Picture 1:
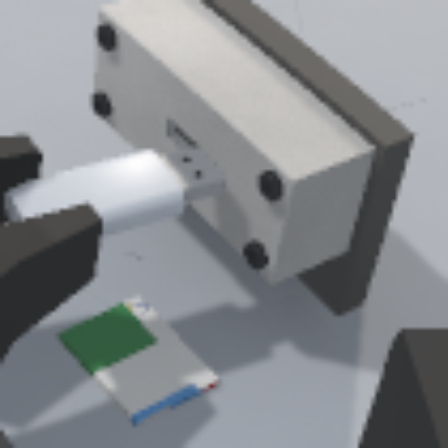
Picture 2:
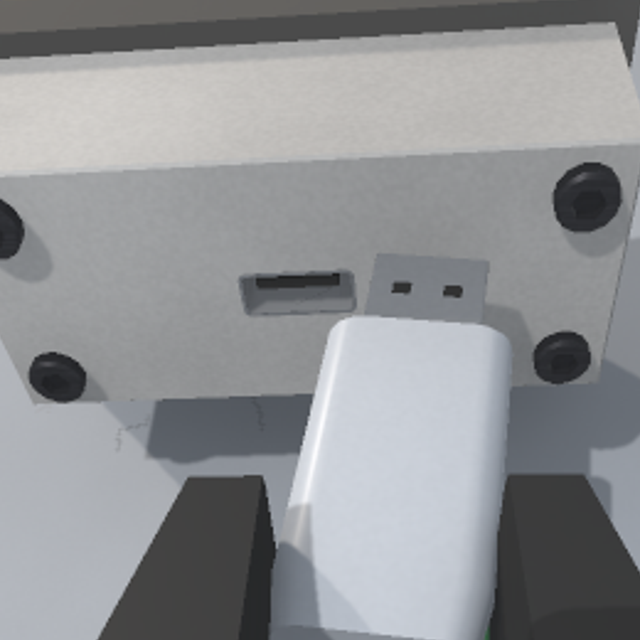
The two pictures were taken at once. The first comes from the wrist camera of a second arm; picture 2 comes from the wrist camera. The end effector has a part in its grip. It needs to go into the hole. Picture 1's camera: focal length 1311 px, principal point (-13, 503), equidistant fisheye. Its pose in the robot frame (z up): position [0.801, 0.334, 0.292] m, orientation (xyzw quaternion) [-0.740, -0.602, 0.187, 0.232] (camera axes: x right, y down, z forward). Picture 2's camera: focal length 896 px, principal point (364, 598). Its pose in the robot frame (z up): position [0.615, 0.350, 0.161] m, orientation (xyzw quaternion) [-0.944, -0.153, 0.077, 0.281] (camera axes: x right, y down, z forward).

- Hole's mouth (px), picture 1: (183, 141)
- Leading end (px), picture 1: (212, 168)
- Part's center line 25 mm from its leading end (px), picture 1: (114, 195)
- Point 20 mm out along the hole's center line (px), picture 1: (113, 167)
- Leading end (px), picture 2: (431, 273)
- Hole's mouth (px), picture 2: (298, 293)
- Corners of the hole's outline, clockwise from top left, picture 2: (240, 277), (350, 272), (353, 309), (248, 313)
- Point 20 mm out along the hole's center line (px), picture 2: (288, 418)
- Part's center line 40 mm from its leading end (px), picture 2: (384, 573)
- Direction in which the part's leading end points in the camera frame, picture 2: [0.14, -0.83, 0.54]
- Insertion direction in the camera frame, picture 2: [0.01, -0.83, 0.55]
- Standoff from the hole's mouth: 0.36 cm
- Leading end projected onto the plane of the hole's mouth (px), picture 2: (430, 252)
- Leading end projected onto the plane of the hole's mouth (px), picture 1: (225, 163)
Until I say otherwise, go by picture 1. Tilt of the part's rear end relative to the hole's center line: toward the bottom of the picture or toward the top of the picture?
Up
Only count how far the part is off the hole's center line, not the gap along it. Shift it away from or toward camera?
Away
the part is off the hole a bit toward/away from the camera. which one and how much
toward, 13.7 mm
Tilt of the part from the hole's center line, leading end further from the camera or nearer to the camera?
Nearer
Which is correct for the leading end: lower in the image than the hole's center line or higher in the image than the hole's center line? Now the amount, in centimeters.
Lower, 0.83 cm
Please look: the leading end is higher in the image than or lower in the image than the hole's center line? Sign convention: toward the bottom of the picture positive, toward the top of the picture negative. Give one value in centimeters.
0.83
